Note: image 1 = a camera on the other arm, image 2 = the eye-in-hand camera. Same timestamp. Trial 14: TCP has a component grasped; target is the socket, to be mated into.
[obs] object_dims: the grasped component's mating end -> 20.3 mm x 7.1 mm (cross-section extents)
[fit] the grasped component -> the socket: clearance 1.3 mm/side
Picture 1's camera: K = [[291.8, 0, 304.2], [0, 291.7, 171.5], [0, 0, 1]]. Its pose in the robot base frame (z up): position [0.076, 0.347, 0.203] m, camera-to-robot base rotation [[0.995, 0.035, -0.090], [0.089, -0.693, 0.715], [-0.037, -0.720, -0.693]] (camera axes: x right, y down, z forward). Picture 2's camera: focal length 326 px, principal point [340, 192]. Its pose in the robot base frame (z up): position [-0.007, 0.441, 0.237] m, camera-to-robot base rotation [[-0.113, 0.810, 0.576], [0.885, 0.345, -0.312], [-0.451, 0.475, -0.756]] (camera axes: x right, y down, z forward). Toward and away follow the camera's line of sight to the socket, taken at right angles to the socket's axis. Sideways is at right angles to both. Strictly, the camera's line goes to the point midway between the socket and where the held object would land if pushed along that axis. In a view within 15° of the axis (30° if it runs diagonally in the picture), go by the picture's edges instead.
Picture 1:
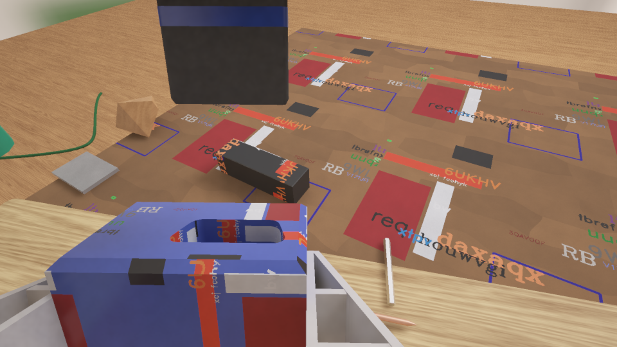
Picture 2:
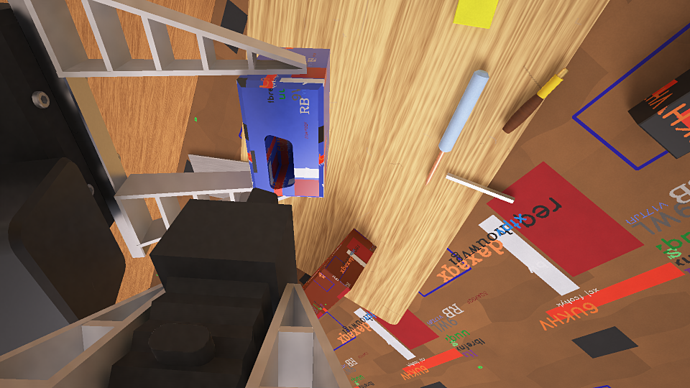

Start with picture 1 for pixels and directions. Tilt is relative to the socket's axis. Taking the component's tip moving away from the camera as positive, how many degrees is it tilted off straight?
2°
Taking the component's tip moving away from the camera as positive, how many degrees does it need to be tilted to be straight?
-2°
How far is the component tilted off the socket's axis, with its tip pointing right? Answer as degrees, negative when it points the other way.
1
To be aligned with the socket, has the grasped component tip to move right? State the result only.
No
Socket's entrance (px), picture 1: [231, 230]
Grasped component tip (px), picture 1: [234, 102]
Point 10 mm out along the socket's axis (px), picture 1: [227, 185]
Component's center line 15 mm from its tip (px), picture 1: [227, 9]
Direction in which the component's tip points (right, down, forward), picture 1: [-0.01, 0.94, 0.35]
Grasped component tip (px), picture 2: [268, 214]
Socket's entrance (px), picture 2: [280, 164]
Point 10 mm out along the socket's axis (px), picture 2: [275, 179]
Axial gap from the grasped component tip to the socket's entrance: 26 mm
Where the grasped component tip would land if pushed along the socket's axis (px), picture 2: [282, 169]
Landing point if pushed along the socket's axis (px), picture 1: [242, 229]
